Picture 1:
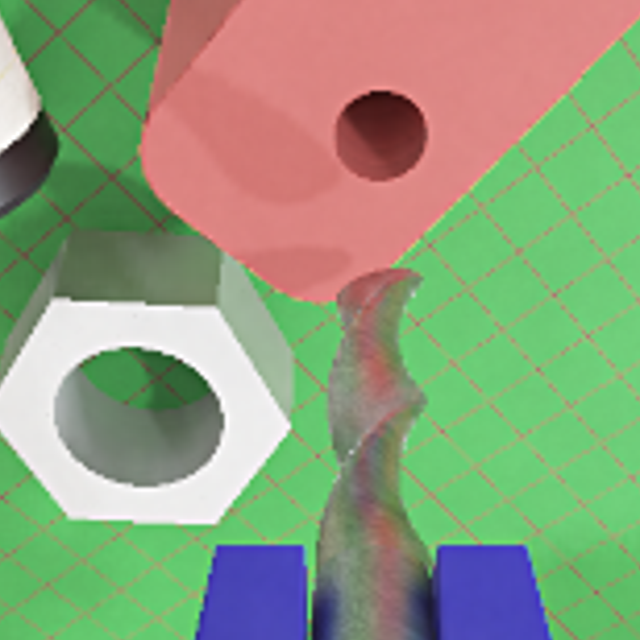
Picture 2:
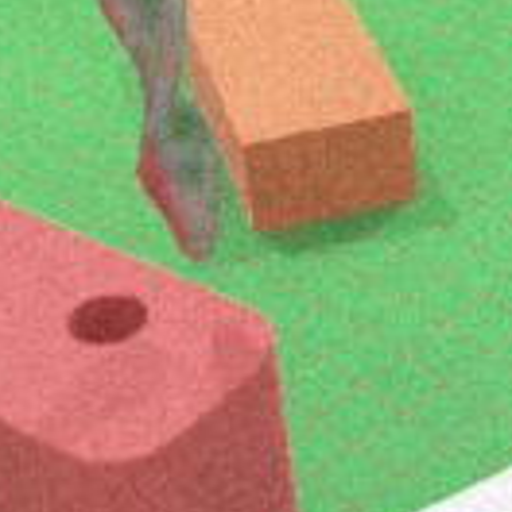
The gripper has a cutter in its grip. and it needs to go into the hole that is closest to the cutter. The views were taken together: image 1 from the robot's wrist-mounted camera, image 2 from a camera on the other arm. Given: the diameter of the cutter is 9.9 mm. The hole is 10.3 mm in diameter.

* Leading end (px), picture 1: [379, 289]
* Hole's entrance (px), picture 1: [380, 136]
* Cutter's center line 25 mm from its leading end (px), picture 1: [376, 415]
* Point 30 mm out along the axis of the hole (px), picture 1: [390, 275]
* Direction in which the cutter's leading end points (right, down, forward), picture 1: [0.04, -0.67, 0.74]
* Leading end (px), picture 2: [193, 239]
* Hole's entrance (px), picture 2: [107, 319]
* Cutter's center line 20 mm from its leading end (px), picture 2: [164, 106]
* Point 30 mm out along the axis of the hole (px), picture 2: [66, 120]
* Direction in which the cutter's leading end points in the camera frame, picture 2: [0.06, 0.77, 0.63]
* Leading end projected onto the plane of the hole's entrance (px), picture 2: [204, 310]
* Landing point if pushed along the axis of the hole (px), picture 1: [376, 239]
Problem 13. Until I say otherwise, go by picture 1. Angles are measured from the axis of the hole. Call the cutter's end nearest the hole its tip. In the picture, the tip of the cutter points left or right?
right
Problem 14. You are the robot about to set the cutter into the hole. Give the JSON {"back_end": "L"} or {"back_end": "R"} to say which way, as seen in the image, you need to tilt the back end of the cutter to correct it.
{"back_end": "R"}
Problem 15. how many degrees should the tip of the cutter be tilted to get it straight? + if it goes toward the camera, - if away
+2°
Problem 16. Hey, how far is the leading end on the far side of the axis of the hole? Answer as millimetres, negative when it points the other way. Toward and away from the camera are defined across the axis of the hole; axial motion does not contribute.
12.1
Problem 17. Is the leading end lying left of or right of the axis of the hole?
Left
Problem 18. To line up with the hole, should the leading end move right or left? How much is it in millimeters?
1.2 mm right
